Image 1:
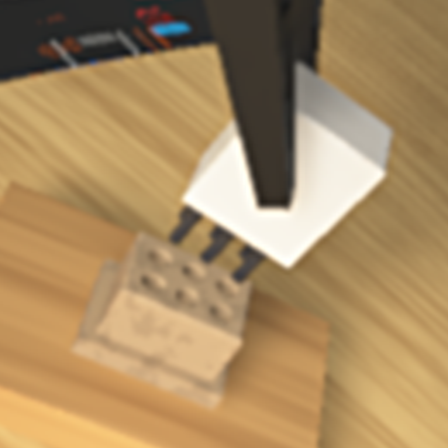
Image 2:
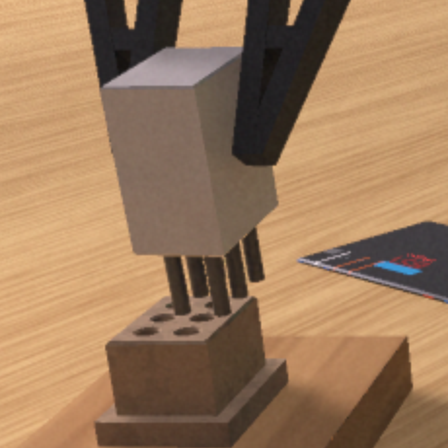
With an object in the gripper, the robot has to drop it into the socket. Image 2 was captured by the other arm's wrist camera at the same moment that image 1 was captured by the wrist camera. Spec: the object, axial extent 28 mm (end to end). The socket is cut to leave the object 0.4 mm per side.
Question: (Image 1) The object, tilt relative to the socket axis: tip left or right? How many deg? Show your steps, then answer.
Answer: Tip at (210, 247)
20 mm back along its center line: (297, 154)
If it were straight, that would be at (283, 146)
The difference has a component of 15.8 px right
At about 8.05 px/mm, that's 15.8 / 8.05 = 2.0 mm
Its top leans asin(2.0 / 20) = 6° that way, so its tip points left
So: left, 6 deg
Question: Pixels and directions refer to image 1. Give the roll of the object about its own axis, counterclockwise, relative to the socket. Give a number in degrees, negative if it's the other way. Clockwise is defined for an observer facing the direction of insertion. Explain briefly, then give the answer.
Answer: Across its tip, its midline runs from (174, 225) to (244, 269)
Matched to the socket, that would run from (174, 227) to (245, 267)
So it's rolled about 4° clockwise
So: -4
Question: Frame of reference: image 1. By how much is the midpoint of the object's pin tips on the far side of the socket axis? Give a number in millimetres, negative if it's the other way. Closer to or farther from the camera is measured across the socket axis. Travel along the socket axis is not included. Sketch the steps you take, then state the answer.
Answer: Image 1: tip at (210, 247), socket at (190, 284)
Image 2: tip at (220, 295), socket at (183, 317)
Let g be the gap along the axis, d the offset away from image 1's camera, and s the offset to the right in image 1
s ≈ -0.7 mm
In image 1 it looks 5.7 mm out along the axis: 0.75 g + 0.66 d = 5.7
In image 2 it looks 2.0 mm out along the axis: 0.96 g - 0.18 d - 0.23 s = 2.0
Solving: g = 2.9 mm, d = 5.3 mm
So: +5.3
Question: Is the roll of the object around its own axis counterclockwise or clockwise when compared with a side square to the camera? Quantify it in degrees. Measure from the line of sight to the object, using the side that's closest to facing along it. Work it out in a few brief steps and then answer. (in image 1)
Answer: Across its tip, its midline runs from (174, 225) to (244, 269)
Square to the camera, that would run from (178, 220) to (242, 274)
So it's rolled about 13° counterclockwise
So: counterclockwise, 13 deg
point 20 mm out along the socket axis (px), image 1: (262, 184)
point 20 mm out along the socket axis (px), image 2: (159, 155)
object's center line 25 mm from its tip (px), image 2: (183, 92)
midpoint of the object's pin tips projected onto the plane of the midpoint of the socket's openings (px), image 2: (223, 318)
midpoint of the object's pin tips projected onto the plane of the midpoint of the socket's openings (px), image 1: (200, 261)
